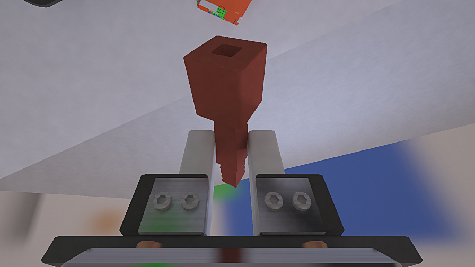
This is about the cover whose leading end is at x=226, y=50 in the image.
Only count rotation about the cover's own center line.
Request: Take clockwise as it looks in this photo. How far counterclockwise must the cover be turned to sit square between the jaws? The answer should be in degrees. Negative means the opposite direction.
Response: 28.3
